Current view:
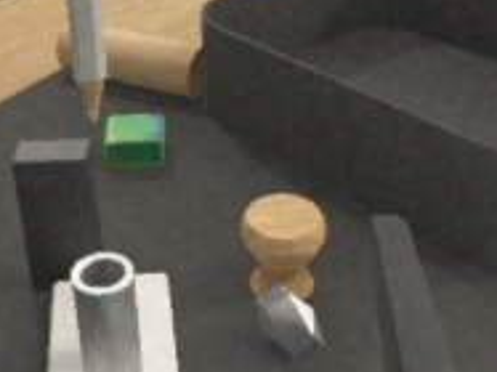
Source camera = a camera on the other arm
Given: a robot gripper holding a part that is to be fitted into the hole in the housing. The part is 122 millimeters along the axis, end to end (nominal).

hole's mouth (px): (102, 272)
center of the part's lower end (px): (94, 121)
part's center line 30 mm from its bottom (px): (85, 18)
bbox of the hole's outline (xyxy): [79, 258, 124, 287]
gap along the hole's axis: 65.3 mm
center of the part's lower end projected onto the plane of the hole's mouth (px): (113, 295)
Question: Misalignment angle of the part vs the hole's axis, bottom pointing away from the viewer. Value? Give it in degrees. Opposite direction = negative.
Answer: -11
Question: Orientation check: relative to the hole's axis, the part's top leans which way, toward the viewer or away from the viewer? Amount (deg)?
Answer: away, 11 degrees
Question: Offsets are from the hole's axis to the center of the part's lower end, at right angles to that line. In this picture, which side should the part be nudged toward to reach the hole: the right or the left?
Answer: It should be nudged toward the left.
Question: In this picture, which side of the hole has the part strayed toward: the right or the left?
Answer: It has strayed toward the right.
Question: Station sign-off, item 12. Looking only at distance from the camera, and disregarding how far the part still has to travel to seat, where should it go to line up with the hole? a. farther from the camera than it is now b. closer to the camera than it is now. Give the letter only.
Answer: a
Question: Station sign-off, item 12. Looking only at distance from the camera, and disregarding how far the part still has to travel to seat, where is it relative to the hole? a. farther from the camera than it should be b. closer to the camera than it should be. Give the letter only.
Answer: b
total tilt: 11 degrees
